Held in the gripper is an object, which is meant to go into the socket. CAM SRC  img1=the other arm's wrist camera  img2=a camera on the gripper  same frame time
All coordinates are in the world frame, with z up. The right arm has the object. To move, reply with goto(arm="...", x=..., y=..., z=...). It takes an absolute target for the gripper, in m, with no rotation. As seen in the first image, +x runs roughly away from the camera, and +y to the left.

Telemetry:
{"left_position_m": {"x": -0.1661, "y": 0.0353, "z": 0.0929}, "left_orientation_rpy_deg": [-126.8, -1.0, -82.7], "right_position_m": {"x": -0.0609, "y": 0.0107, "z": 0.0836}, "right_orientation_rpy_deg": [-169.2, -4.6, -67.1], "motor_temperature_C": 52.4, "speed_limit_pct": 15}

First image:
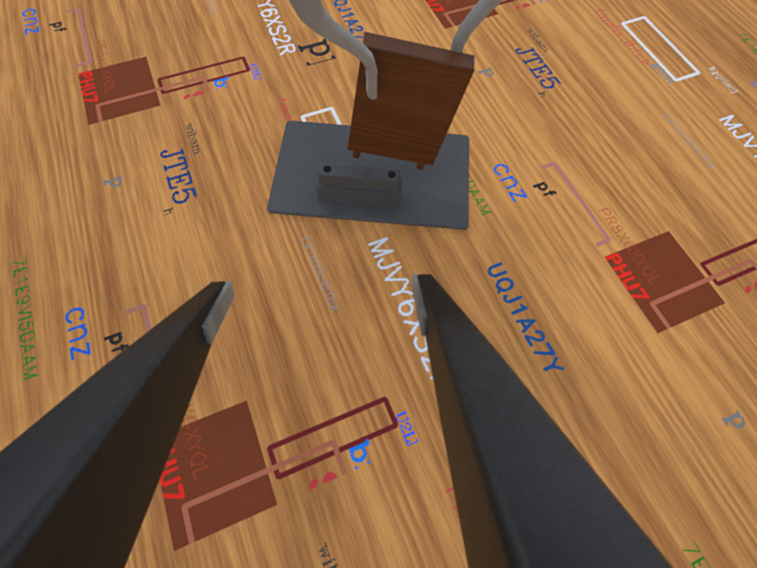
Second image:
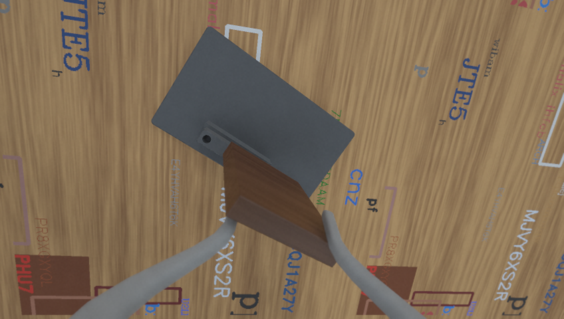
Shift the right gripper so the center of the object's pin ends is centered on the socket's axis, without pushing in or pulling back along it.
goto(arm="right", x=-0.0664, y=0.0264, z=0.0836)
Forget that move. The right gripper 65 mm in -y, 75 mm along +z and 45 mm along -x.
goto(arm="right", x=-0.1059, y=-0.0543, z=0.1586)
